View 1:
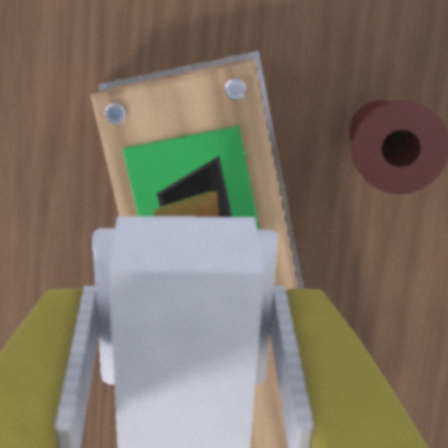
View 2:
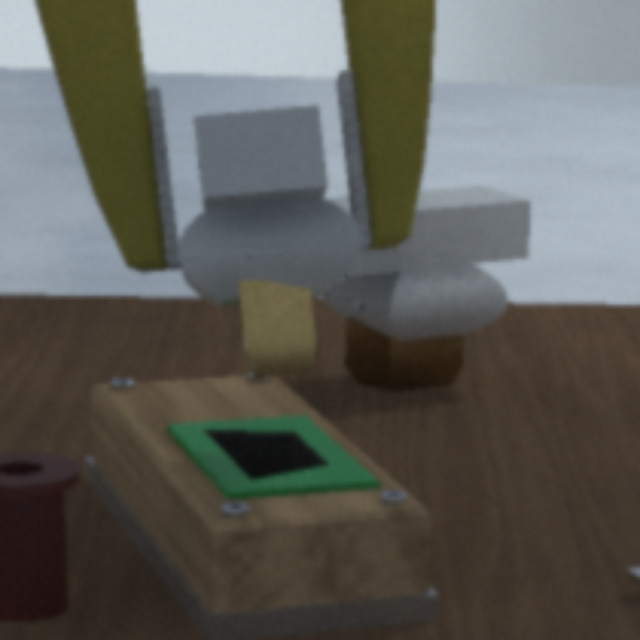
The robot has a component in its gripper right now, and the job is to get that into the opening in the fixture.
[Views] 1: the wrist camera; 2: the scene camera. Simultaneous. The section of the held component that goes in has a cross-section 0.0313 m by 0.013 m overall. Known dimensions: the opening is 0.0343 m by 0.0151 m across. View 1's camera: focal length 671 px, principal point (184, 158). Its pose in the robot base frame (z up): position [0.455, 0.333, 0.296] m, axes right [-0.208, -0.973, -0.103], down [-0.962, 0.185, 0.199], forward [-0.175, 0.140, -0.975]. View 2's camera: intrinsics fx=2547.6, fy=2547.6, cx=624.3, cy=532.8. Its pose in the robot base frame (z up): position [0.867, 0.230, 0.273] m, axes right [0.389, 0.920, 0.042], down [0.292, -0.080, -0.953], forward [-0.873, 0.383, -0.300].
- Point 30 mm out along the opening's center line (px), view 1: (188, 279)
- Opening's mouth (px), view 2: (269, 451)
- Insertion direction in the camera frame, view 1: [0.10, -0.20, 0.97]
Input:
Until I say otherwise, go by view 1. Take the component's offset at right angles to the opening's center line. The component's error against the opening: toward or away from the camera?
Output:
Toward
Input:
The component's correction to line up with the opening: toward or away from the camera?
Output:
Away
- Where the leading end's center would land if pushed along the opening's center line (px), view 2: (282, 456)
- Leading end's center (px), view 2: (282, 373)
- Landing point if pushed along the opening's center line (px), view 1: (191, 219)
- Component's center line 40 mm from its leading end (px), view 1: (184, 375)
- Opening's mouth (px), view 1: (200, 233)
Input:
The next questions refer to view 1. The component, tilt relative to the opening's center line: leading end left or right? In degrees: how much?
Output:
Left, 10 deg
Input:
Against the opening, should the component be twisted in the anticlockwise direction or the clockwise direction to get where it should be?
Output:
anticlockwise
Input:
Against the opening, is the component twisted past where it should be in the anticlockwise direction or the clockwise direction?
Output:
clockwise
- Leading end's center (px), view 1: (184, 240)
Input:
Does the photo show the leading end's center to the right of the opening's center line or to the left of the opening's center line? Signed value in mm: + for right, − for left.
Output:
-3.2
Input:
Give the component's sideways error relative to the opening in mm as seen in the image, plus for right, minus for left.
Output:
-3.2 mm
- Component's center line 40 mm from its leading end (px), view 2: (258, 162)
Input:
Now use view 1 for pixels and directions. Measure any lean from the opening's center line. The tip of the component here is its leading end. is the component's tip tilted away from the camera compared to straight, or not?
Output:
no
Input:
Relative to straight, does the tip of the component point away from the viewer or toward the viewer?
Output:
toward
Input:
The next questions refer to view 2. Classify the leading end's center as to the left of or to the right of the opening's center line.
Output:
Right
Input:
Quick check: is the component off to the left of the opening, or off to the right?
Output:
It's off to the right.
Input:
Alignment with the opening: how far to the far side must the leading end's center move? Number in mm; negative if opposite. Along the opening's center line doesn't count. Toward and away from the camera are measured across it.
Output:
3.6
